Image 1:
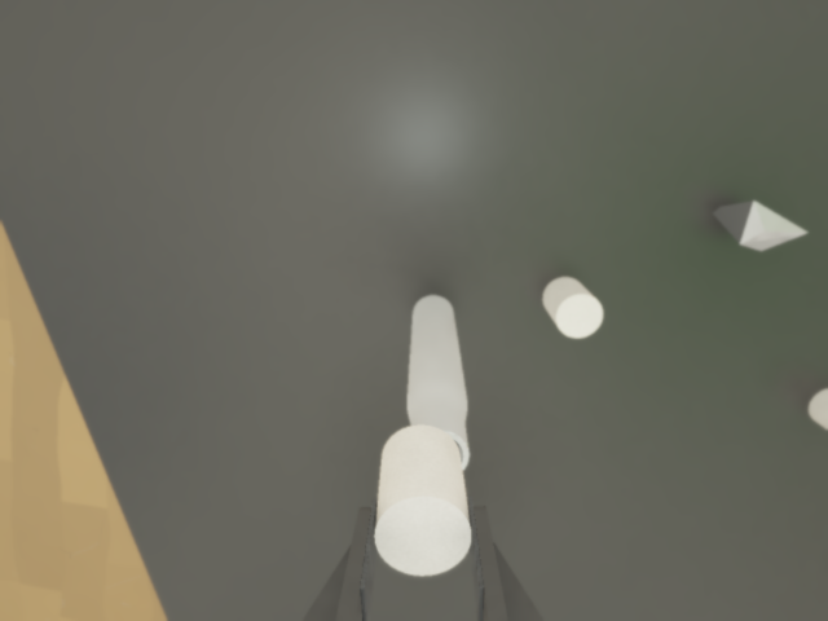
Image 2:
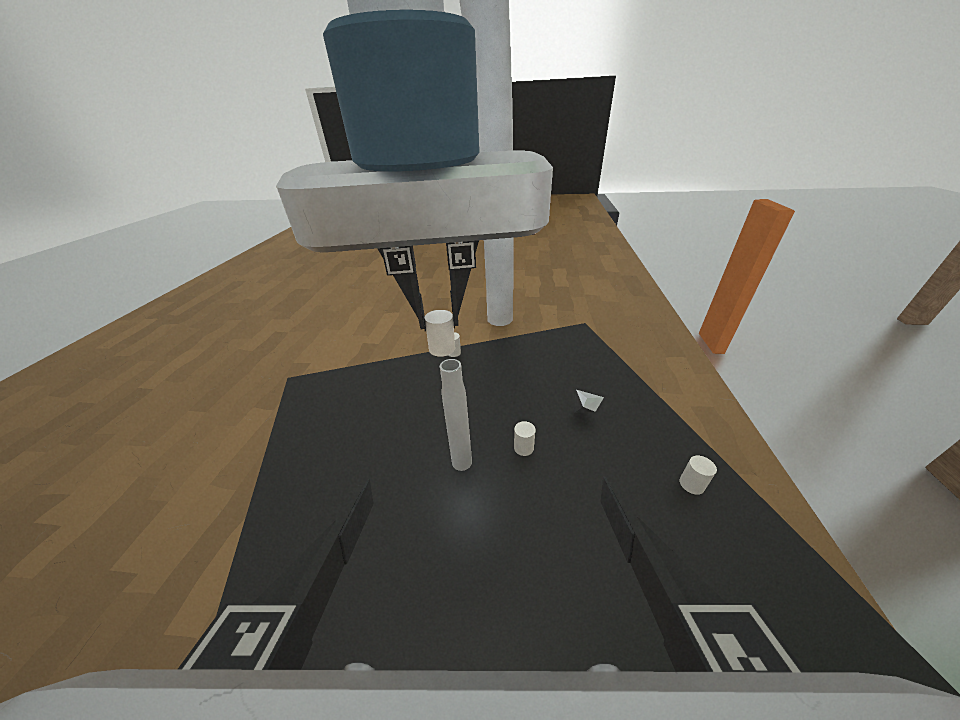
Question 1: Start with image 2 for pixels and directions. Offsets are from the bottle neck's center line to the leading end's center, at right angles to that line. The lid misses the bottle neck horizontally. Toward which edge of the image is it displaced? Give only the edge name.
left
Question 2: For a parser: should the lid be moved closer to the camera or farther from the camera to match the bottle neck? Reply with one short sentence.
It should be moved closer to the camera.
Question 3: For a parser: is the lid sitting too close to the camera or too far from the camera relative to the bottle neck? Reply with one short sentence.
It is too far from the camera.
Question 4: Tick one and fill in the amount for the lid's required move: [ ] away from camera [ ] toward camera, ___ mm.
Toward camera, 6.7 mm
